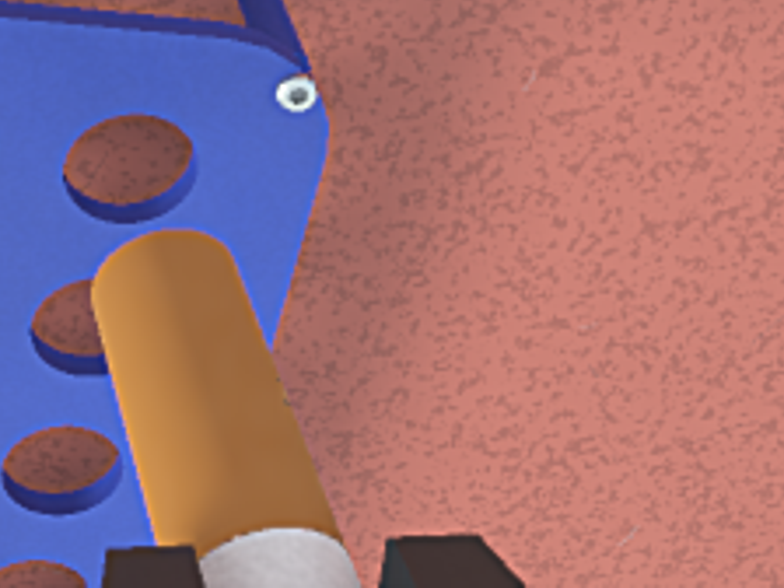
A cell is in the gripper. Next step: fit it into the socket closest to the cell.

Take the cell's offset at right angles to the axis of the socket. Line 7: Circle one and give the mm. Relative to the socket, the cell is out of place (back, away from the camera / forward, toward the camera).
Forward, toward the camera, 4 mm
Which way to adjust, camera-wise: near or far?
Far.
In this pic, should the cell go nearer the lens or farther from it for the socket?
Farther
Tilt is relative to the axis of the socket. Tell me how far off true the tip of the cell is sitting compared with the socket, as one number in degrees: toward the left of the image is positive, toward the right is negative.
4°
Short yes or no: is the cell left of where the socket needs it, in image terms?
No
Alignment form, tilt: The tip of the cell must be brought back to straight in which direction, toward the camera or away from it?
The tip must be brought back 4° away from the camera.
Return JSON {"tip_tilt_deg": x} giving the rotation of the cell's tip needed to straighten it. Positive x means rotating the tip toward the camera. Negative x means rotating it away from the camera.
{"tip_tilt_deg": -4}
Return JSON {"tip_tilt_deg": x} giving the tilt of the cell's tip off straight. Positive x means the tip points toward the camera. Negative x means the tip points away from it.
{"tip_tilt_deg": 4}
